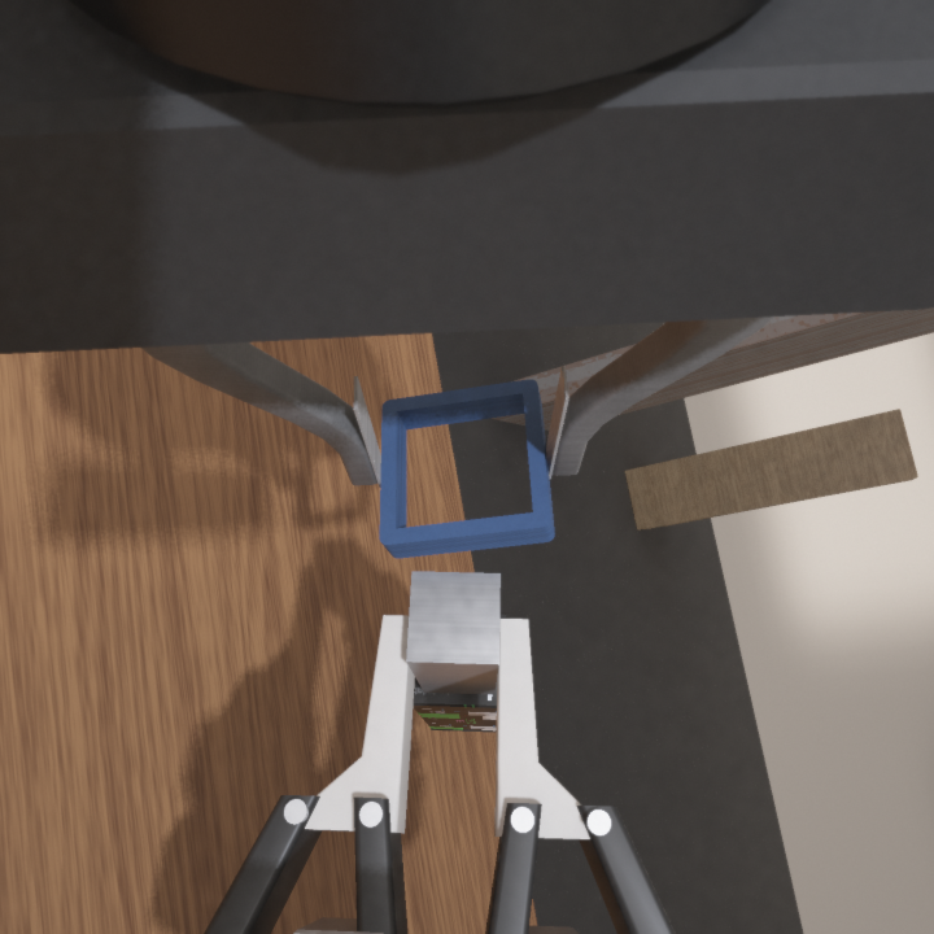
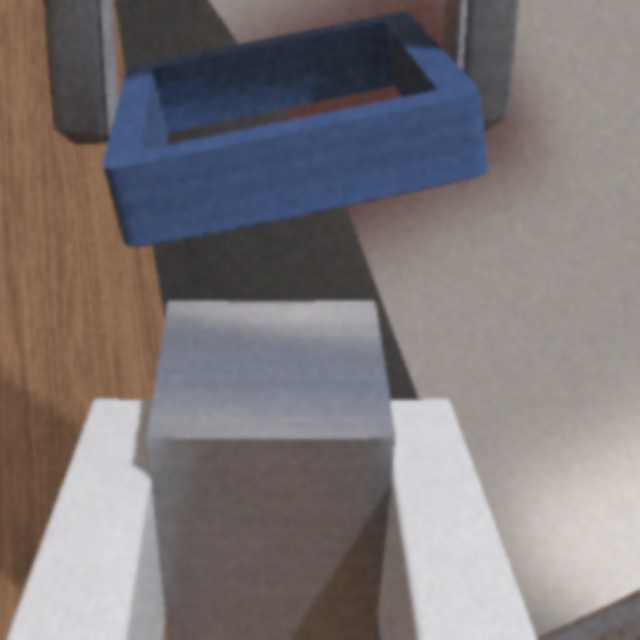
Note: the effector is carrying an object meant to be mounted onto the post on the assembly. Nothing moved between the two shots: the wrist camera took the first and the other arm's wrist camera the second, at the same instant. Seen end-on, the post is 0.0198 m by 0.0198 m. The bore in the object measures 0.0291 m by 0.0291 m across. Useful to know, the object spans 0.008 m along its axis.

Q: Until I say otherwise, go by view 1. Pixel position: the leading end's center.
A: (468, 476)
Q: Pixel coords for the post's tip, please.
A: (454, 616)
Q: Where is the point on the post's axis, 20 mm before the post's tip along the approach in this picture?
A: (451, 595)
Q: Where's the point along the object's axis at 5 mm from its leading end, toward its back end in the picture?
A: (464, 466)
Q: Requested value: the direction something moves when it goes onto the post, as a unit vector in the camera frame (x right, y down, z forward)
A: [0.02, 0.39, 0.92]
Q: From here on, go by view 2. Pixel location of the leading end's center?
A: (291, 149)
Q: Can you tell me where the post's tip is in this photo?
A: (271, 364)
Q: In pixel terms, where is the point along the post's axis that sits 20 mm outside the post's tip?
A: (271, 159)
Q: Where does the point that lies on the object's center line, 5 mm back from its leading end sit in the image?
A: (283, 107)
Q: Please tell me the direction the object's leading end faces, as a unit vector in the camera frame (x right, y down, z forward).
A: [0.19, 0.94, 0.29]
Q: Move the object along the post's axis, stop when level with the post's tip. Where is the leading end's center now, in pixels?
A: (291, 201)
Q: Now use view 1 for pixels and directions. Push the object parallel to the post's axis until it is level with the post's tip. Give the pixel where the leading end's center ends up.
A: (469, 487)
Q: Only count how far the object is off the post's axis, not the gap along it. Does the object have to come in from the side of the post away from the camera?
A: Yes
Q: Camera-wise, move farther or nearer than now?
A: Nearer
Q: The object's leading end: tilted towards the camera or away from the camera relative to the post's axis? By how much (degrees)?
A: Towards, 5°
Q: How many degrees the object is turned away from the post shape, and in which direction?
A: 5° counterclockwise
